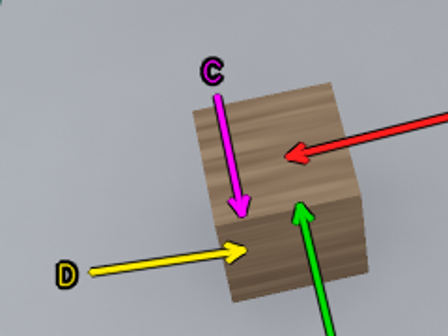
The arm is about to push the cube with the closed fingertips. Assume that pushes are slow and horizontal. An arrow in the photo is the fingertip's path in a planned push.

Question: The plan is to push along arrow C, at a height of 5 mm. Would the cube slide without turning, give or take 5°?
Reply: No.
